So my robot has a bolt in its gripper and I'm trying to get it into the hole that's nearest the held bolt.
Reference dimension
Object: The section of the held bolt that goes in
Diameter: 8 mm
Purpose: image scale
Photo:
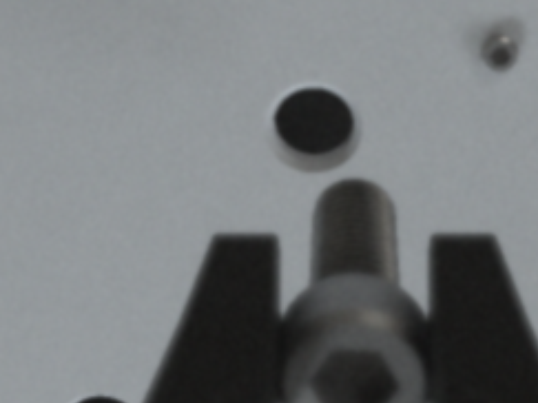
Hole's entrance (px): x=313, y=128
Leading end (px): x=354, y=213
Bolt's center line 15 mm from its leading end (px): x=354, y=296
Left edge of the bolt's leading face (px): x=314, y=212
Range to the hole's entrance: 15.2 cm
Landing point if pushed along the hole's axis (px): x=354, y=146
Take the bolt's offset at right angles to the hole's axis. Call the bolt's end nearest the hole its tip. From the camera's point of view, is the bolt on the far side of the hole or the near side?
The far side
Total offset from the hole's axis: 5 mm
